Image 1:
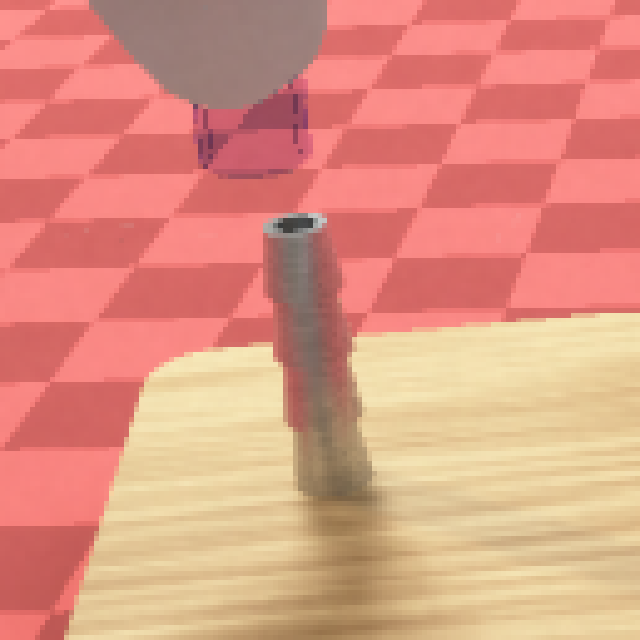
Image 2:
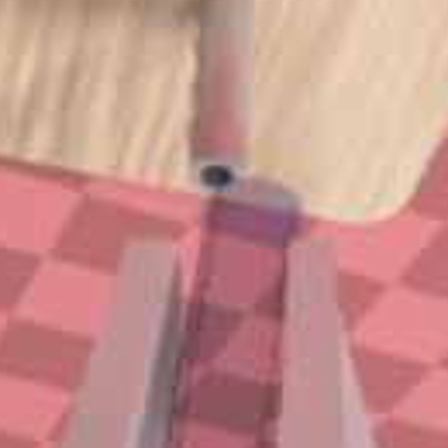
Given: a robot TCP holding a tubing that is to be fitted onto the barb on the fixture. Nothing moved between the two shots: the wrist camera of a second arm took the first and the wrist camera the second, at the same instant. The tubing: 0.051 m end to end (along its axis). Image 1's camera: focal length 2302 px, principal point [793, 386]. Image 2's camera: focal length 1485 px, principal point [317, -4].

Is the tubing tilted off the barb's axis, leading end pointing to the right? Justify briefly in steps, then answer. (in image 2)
Leading end at [255, 204]
20 mm back along its center line: [232, 360]
If it were straight, that would be at [249, 357]
The difference has a component of 16.8 px to the left
At about 9.71 px/mm, that's 16.8 / 9.71 = 1.7 mm
Its back end leans asin(1.7 / 20) = 5° that way, so its leading end points to the right
Answer: Yes
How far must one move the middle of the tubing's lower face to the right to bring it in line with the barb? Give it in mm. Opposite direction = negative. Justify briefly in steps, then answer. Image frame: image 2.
Leading end at [255, 204], barb at [216, 176]
Gap along the axis ≈ 5.9 mm
Pushed straight on, it lands at [257, 164]
Its miss has a component of 40.0 px to the right
Scale that way ≈ 8.62 px/mm
Offset = 40.0 / 8.62 = 4.6 mm
Answer: -4.6
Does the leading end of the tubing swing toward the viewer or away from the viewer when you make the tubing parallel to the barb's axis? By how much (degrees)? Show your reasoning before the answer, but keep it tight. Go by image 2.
If it were straight, the tubing would be seen about 51° from end-on
It's seen about 54° from end-on
Its back end leans 54 - 51 = 3° away from the viewer, so its leading end points toward the viewer
Answer: 3° away
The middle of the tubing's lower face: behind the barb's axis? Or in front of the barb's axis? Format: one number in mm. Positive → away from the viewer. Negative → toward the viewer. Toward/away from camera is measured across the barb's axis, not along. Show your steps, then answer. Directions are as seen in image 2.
Image 2: leading end at [255, 204], barb at [216, 176]
Image 1: leading end at [255, 157], barb at [294, 224]
Let g be the gap along the axis, d the offset away from image 2's camera, and s the offset to the right in image 2
s ≈ 4.6 mm
In image 2 it looks 2.9 mm out along the axis: 0.76 g + 0.64 d - 0.01 s = 2.9
In image 1 it looks -2.8 mm across the axis (right is positive): 1.0 d - 0.1 s = -2.8
Solving: g = 5.8 mm, d = -2.3 mm
Answer: -2.3
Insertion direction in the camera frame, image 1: [0.05, 0.90, 0.44]
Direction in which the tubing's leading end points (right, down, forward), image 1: [-0.02, 0.87, 0.50]
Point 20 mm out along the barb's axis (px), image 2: [207, 320]
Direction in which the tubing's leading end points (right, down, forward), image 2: [0.09, -0.71, 0.70]
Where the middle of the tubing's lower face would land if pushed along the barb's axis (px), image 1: [264, 212]
